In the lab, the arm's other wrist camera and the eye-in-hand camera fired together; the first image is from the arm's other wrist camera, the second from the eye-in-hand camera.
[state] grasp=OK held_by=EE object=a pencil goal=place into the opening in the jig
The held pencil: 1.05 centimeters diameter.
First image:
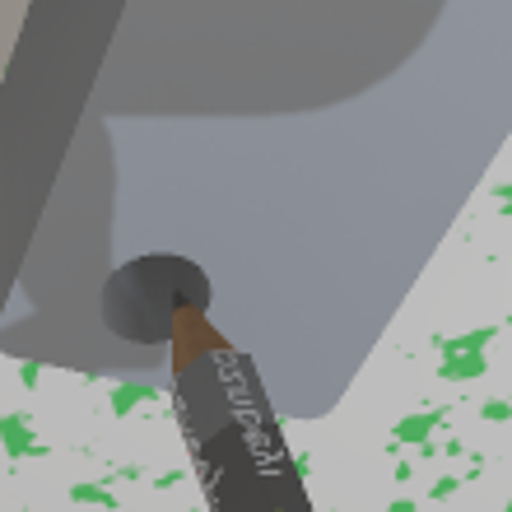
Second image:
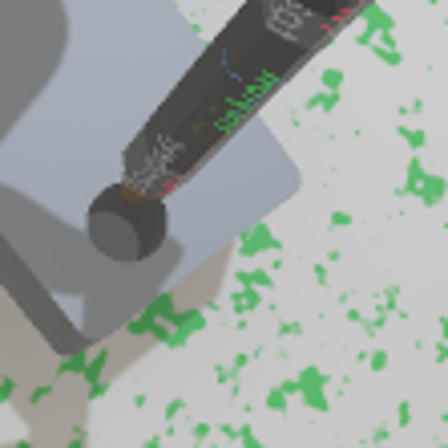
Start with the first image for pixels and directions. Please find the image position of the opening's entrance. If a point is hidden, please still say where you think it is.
[154, 299]
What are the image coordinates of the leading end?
[176, 294]
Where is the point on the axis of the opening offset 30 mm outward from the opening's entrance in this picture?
[174, 493]
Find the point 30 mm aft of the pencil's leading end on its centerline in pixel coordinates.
[251, 486]
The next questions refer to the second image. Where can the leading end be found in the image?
[126, 201]
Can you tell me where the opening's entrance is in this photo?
[127, 221]
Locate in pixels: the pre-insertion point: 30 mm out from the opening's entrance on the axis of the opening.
[166, 182]
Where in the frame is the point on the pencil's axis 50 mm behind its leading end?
[246, 65]
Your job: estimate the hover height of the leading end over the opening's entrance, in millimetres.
1.7 mm
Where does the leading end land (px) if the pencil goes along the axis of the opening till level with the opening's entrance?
[124, 203]
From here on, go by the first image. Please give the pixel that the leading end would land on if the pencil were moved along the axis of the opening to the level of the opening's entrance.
[175, 283]
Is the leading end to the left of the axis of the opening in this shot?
No
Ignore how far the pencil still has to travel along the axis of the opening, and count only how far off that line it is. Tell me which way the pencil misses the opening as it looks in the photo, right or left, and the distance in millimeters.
Right, 2.5 millimeters
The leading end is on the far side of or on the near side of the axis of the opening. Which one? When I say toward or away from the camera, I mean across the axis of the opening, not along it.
Near side
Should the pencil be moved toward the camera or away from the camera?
away from the camera
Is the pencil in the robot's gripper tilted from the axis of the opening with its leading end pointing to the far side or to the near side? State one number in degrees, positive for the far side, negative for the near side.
-2.4
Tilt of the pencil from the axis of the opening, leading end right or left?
Left
